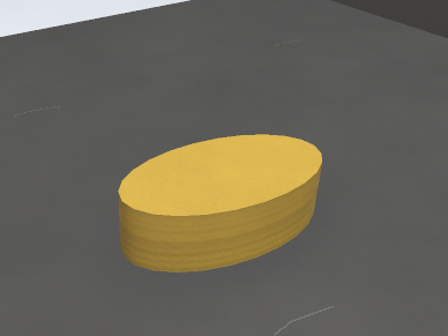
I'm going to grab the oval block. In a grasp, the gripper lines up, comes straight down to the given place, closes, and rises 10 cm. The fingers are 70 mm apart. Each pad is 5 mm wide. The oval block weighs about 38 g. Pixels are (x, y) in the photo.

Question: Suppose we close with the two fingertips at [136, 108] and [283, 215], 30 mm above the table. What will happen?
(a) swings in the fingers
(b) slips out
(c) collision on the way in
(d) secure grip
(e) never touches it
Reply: e
